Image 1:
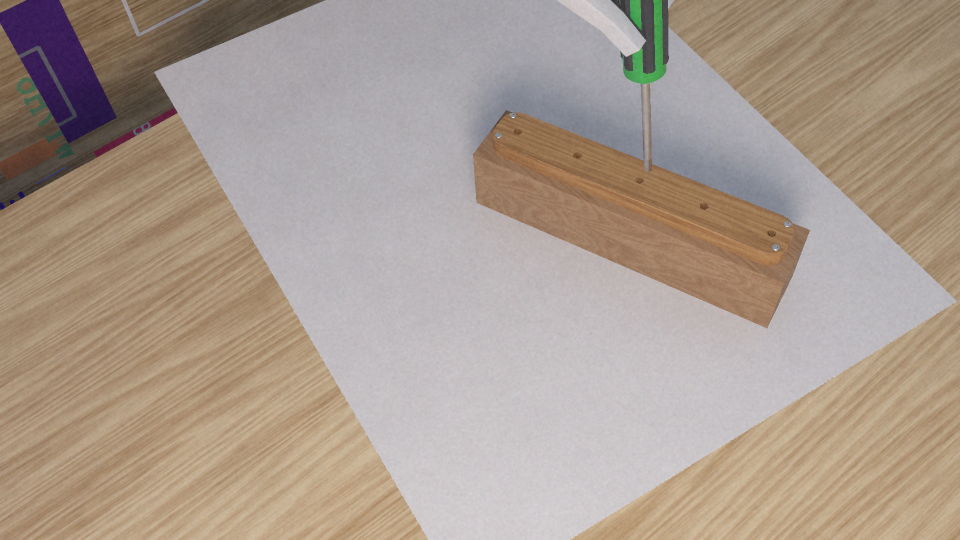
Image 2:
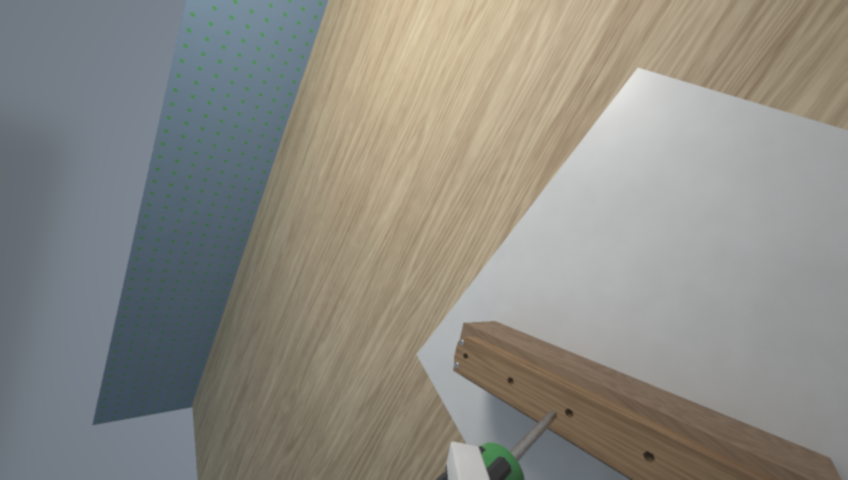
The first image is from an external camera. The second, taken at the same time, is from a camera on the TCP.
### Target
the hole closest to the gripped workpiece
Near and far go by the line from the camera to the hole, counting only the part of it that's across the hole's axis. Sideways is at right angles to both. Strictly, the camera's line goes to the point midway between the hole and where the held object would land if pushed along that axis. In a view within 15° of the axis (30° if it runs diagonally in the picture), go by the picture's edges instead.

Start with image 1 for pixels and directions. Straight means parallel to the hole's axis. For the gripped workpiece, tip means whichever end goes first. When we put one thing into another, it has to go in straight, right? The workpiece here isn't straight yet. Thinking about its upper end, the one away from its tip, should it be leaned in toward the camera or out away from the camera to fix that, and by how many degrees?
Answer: In toward the camera, 3 degrees.

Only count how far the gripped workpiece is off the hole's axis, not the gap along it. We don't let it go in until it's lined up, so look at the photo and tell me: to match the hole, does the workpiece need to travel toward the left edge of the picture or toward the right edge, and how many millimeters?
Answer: Toward the left edge, 4.1 mm

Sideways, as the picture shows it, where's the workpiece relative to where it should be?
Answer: Too far right

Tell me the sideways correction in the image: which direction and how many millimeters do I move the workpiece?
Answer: Left, 4.1 mm

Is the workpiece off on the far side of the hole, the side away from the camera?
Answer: No

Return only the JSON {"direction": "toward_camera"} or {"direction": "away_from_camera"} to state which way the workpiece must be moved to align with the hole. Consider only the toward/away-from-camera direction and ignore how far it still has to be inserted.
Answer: {"direction": "away_from_camera"}

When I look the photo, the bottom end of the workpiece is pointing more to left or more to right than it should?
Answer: right

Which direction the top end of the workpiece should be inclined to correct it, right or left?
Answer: It should be inclined to the right.

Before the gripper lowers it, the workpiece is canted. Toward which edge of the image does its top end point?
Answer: Left
